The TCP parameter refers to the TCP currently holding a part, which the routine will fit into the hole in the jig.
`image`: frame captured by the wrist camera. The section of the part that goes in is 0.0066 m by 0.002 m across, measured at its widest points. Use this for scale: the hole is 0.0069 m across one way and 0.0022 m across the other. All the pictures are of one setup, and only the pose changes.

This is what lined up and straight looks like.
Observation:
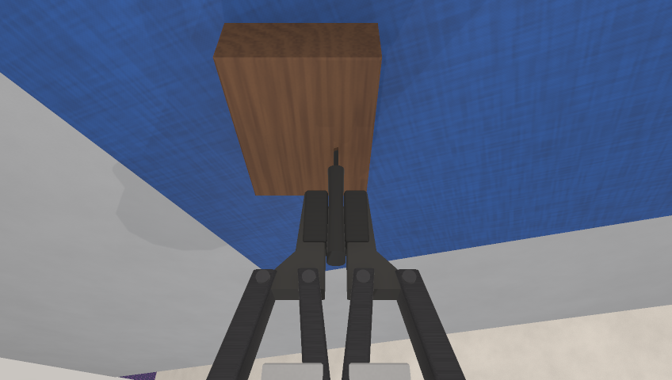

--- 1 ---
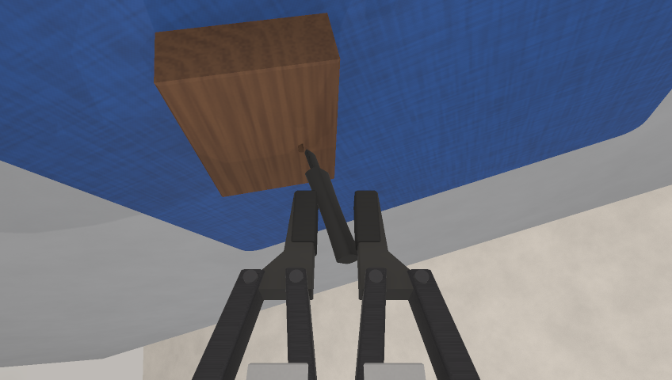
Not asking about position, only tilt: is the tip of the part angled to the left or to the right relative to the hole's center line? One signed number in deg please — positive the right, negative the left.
-8
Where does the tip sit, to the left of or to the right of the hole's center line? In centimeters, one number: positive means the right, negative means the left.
+0.3
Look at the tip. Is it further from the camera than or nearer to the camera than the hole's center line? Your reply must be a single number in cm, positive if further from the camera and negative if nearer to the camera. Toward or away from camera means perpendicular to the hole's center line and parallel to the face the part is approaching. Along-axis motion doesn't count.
+0.1
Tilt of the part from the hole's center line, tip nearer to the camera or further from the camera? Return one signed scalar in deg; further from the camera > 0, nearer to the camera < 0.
+2

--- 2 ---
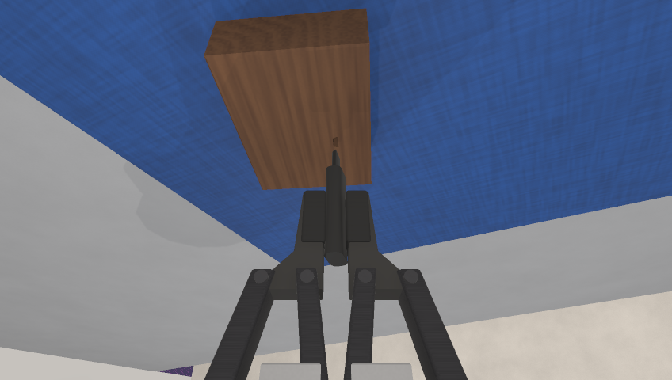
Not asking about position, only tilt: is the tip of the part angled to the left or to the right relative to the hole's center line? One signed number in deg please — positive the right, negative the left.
0
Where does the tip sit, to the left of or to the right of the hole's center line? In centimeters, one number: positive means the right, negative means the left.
0.0
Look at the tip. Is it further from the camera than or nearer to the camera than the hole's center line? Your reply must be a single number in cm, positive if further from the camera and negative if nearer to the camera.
+0.2
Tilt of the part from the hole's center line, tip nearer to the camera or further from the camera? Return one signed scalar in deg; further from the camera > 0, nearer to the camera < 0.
0

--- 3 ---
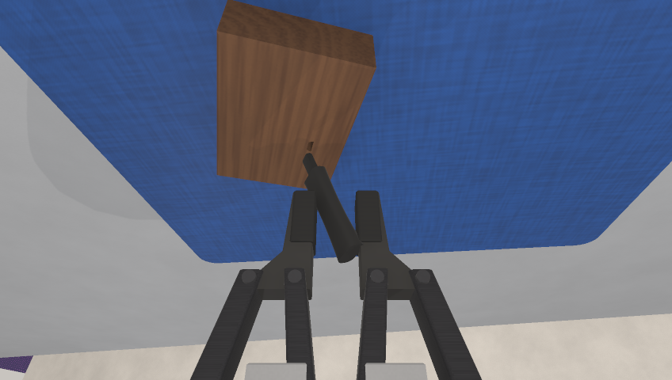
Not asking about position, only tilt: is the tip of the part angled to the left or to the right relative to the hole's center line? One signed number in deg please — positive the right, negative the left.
-22
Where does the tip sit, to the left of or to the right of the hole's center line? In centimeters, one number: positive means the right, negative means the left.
-0.1
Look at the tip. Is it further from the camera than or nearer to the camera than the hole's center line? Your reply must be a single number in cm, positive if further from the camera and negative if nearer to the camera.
-0.4
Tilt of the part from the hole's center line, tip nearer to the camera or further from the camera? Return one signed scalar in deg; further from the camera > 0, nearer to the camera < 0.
+3
